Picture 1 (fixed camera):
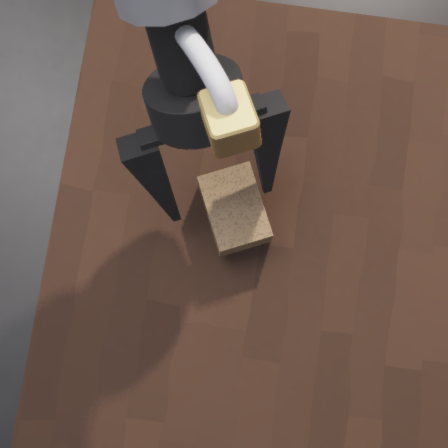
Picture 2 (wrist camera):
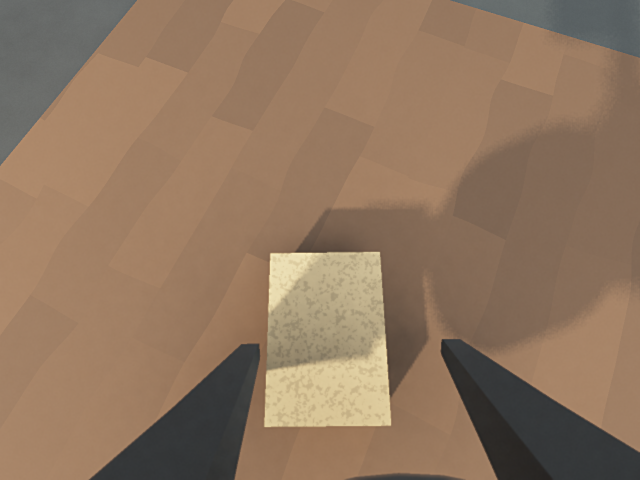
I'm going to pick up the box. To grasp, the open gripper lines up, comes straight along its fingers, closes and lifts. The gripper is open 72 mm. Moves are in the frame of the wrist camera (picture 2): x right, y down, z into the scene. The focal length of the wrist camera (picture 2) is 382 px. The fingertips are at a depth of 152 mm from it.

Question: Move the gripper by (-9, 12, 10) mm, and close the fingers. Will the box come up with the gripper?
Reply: Yes.

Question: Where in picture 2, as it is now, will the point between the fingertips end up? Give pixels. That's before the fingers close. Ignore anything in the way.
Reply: (327, 369)

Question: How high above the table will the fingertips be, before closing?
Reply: 16 mm

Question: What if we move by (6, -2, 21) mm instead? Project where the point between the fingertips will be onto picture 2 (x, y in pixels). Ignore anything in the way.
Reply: (360, 330)

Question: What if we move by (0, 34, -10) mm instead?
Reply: (352, 446)

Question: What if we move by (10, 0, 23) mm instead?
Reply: (368, 333)
